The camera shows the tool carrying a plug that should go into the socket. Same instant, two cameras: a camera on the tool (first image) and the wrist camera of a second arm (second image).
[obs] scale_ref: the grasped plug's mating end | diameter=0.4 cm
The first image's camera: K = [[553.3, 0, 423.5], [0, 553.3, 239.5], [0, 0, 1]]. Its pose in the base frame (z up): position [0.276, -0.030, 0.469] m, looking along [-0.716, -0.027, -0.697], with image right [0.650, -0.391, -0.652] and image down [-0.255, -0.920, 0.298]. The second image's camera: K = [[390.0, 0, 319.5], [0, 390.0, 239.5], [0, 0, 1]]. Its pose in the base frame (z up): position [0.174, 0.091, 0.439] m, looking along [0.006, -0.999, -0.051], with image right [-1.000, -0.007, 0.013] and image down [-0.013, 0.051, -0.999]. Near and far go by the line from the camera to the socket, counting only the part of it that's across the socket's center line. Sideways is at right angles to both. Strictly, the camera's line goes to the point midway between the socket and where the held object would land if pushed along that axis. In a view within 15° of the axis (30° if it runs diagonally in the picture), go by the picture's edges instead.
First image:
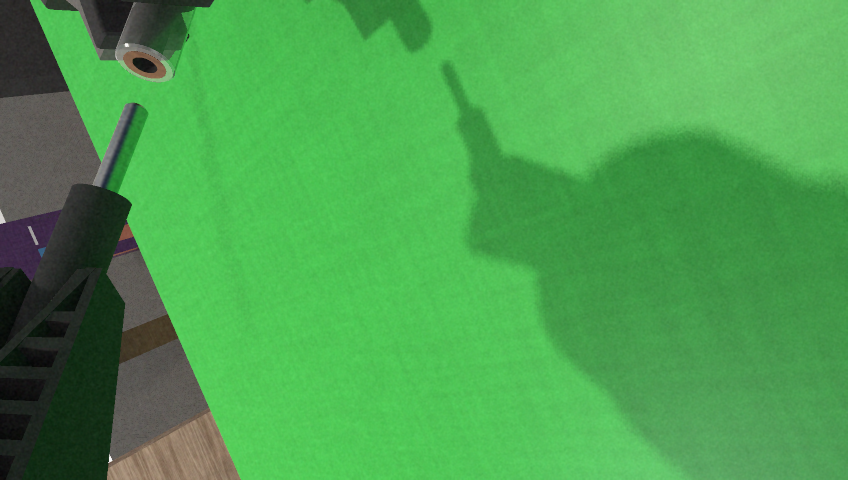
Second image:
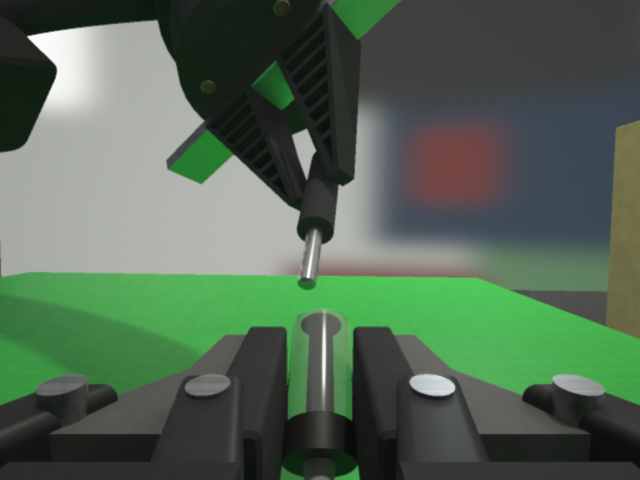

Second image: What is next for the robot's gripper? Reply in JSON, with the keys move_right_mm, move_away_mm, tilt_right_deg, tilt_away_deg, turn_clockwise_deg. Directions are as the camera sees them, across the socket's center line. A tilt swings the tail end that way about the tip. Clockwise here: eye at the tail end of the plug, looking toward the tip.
{"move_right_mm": 3.2, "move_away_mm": -0.9, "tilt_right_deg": -4, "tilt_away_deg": 2, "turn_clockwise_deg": 0}
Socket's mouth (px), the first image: (145, 65)
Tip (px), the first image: (137, 107)
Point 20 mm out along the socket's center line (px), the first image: (113, 154)
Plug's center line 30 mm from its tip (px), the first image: (76, 263)
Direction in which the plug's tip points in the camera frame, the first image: [0.15, -0.92, 0.35]
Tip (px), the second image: (306, 285)
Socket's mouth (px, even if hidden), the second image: (321, 325)
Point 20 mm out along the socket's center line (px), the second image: (322, 254)
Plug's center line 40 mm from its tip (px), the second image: (322, 182)
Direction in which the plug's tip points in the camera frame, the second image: [-0.09, 0.66, -0.75]
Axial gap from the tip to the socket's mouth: 11.0 mm
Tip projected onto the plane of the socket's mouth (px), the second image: (304, 328)
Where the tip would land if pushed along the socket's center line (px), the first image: (154, 59)

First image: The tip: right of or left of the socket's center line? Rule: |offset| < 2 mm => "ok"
ok
